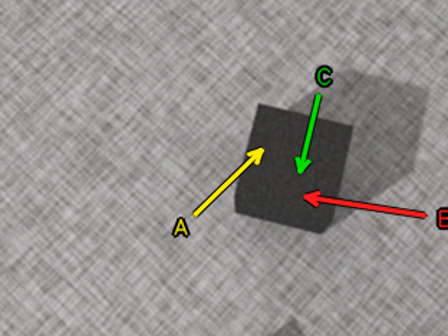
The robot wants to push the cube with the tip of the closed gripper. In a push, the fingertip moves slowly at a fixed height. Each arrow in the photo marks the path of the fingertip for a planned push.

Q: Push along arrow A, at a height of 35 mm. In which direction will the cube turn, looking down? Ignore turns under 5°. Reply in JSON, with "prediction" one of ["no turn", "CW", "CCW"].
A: {"prediction": "CW"}
